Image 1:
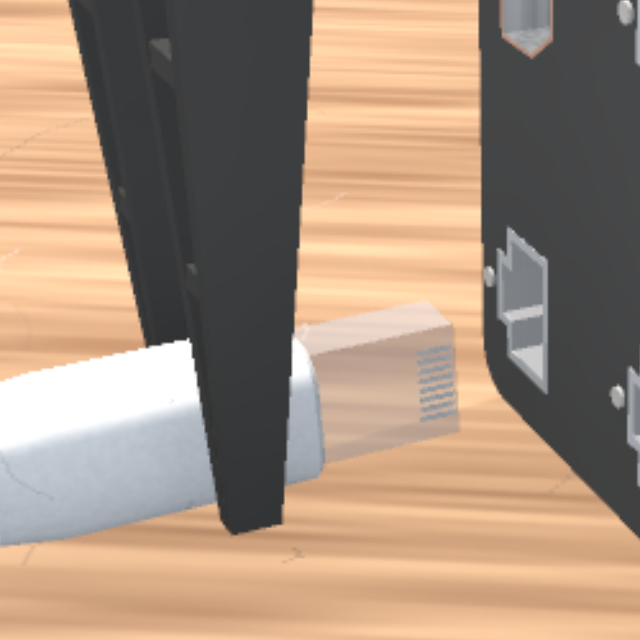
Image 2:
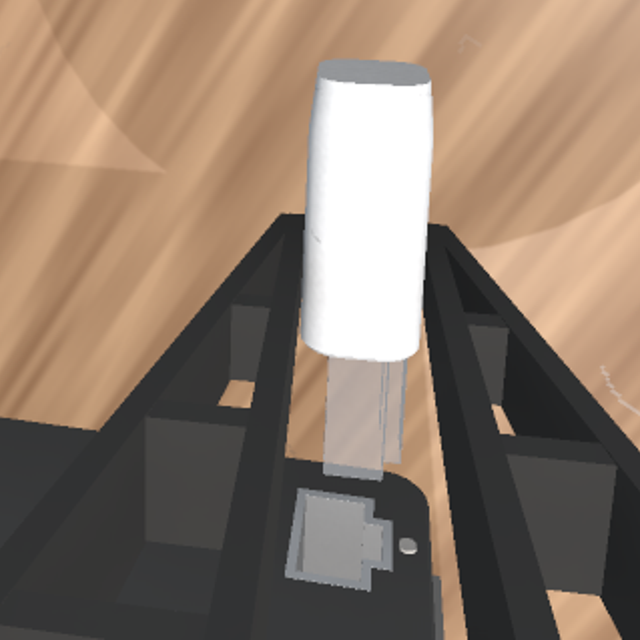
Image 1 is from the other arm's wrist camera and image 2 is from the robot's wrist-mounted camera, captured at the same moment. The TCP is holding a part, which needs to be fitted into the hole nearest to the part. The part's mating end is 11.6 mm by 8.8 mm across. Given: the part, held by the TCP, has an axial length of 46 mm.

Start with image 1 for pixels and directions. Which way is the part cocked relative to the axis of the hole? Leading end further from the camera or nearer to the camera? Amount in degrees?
1° nearer

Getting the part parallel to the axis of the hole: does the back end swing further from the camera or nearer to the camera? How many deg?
1° nearer

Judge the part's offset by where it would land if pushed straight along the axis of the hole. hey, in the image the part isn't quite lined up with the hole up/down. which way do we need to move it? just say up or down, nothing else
up

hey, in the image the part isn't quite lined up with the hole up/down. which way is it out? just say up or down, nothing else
down

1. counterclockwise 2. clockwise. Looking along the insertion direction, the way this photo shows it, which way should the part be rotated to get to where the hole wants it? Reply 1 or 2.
2

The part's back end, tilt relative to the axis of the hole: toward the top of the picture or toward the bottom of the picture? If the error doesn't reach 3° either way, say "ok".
ok

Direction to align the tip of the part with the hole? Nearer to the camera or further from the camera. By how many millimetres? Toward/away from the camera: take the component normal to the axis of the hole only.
3.9 mm nearer

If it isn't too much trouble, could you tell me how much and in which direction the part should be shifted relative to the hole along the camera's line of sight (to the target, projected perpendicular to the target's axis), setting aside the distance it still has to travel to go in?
3.9 mm toward the camera
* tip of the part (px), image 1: (444, 365)
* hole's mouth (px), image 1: (527, 310)
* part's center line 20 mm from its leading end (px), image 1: (250, 409)
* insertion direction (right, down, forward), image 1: [0.90, -0.21, 0.39]
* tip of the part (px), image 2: (352, 447)
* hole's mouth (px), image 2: (331, 535)
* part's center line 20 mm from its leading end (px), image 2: (360, 290)
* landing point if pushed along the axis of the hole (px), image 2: (349, 507)
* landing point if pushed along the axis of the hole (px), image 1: (520, 349)

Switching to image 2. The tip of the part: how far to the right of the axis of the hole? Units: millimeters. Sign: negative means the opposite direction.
1.8

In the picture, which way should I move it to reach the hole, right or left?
left
